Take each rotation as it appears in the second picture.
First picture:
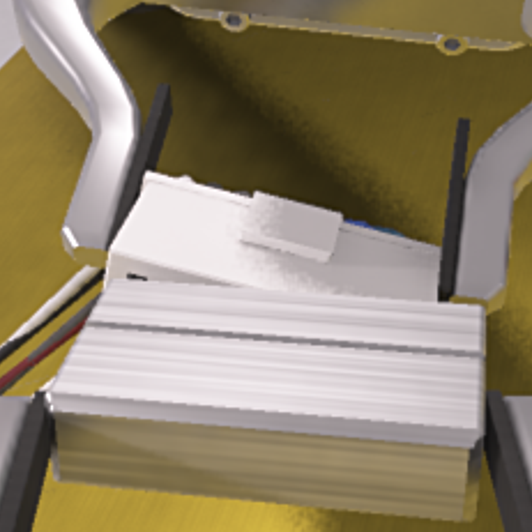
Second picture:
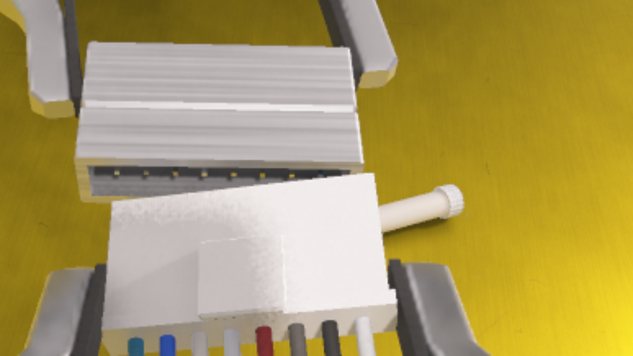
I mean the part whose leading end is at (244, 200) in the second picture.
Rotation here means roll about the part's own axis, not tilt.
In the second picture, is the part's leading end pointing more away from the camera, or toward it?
Away

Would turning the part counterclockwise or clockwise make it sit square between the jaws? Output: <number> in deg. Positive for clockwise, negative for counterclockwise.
8

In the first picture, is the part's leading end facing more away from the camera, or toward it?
Toward
